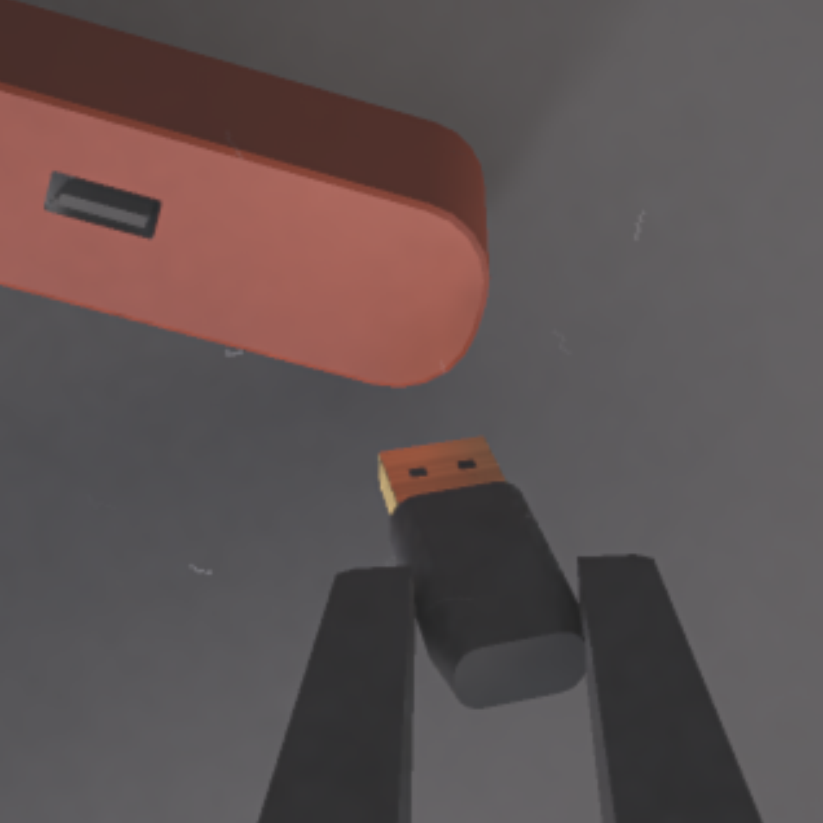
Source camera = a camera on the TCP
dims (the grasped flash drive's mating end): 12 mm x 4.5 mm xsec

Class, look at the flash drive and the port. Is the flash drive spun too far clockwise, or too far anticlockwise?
anticlockwise

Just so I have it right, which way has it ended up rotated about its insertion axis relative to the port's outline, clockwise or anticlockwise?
Anticlockwise

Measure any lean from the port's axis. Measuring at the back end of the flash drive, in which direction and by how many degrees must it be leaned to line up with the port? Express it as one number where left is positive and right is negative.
+13°

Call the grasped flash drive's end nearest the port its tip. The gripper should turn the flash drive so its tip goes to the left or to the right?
So the tip goes to the right.

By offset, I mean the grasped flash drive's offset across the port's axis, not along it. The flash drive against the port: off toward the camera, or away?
away

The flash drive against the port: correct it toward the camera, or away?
toward the camera

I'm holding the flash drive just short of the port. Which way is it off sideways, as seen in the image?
Right.
